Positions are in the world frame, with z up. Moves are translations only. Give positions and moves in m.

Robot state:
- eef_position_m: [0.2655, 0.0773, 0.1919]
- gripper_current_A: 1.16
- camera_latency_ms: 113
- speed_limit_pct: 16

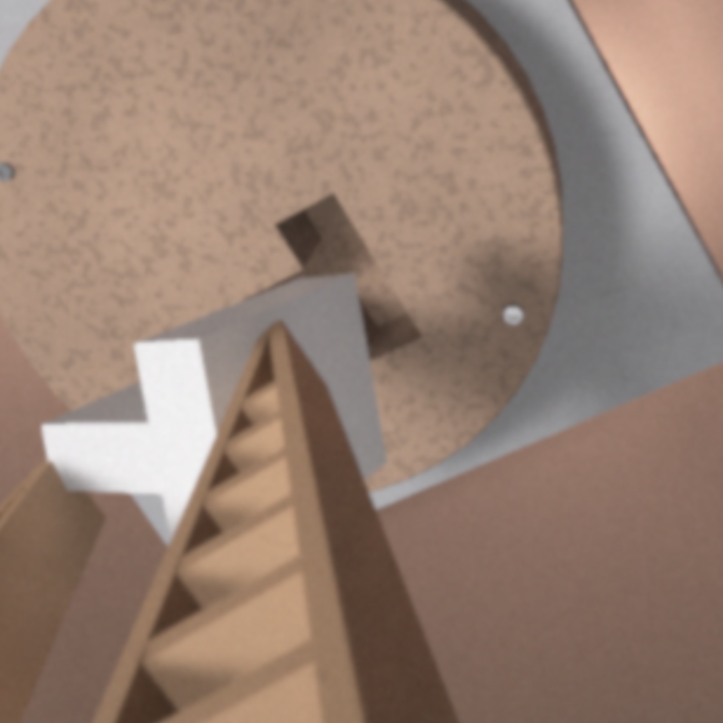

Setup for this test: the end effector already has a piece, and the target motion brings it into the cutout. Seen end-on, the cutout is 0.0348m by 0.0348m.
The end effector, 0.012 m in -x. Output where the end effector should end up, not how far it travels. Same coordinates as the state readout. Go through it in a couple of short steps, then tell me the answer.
Now at [0.2655, 0.0773, 0.1919]
Move by [-0.0120, 0.0000, 0.0000]
x: 0.2655 - 0.0120 = 0.2535
y: 0.0773 + 0.0000 = 0.0773
z: 0.1919 + 0.0000 = 0.1919
Answer: [0.2535, 0.0773, 0.1919]
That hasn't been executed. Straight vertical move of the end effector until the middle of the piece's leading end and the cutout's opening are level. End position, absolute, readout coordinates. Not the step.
[0.2655, 0.0773, 0.1572]
